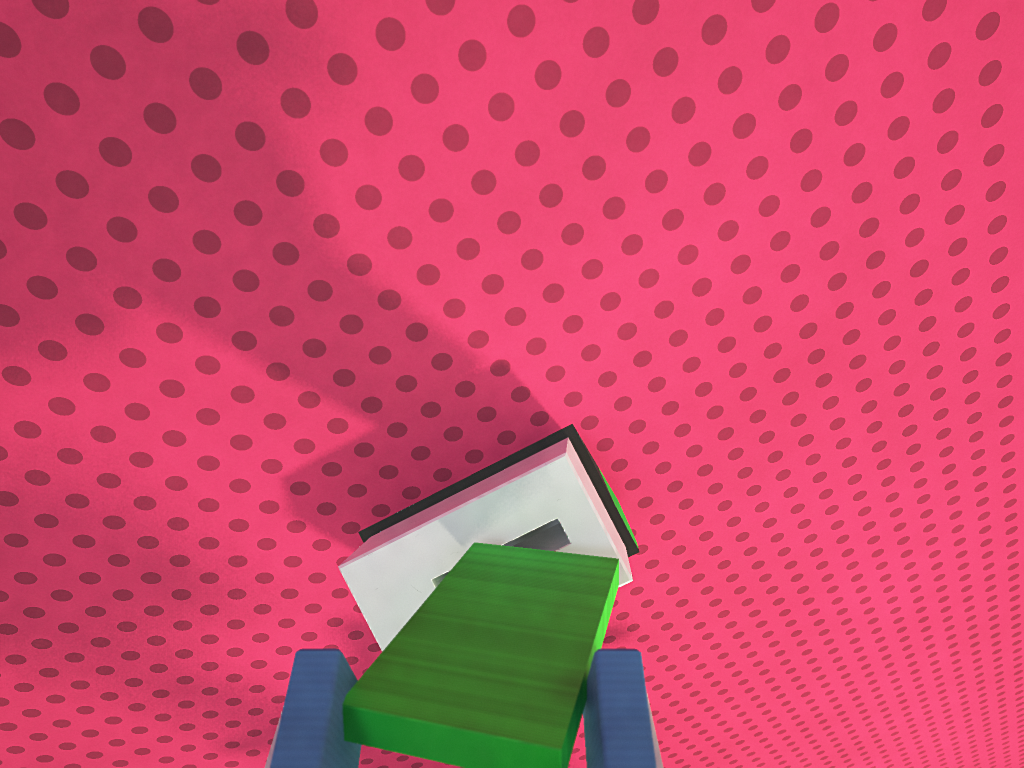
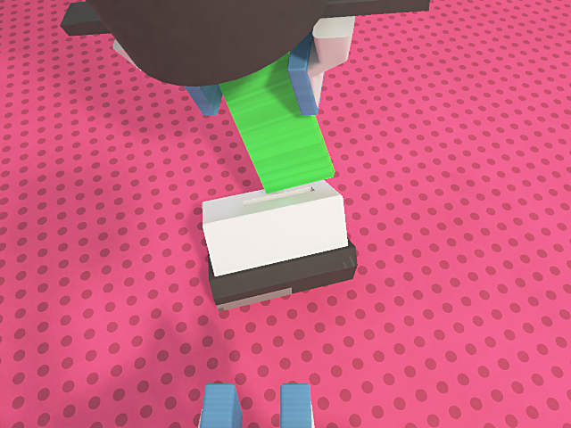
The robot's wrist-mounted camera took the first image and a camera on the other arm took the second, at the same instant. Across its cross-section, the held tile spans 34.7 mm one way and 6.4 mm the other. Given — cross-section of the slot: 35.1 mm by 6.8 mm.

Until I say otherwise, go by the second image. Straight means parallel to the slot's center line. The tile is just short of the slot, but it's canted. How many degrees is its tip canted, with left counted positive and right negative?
-13°
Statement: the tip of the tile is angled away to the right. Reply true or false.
true
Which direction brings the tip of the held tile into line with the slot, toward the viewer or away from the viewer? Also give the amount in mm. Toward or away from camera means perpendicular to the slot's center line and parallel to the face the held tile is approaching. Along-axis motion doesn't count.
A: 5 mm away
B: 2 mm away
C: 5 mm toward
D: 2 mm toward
B
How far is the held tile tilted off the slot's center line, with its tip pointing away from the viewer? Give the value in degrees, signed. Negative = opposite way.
4
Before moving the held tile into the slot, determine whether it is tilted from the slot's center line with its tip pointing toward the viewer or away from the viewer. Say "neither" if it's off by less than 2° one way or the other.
Away
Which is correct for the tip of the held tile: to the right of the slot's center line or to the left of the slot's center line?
Right
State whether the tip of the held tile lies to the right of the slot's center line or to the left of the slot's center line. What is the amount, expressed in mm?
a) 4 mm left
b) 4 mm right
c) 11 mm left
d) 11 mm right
d
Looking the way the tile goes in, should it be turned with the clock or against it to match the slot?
Against it
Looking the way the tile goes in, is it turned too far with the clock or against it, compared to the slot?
With it
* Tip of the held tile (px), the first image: [544, 562]
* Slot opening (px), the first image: [500, 561]
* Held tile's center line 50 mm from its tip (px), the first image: [468, 701]
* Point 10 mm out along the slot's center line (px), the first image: [494, 576]
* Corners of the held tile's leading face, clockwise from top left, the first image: [474, 541], [619, 558], [619, 584], [475, 566]
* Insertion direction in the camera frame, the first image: [0.11, -0.06, 0.99]
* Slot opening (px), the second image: [278, 195]
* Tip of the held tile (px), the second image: [300, 183]
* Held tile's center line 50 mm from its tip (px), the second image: [260, 82]
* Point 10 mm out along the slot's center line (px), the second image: [275, 176]
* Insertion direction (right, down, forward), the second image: [0.15, 0.92, 0.35]
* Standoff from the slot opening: 5 mm
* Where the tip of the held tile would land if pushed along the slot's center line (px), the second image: [301, 193]
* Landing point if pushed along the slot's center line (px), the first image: [545, 555]
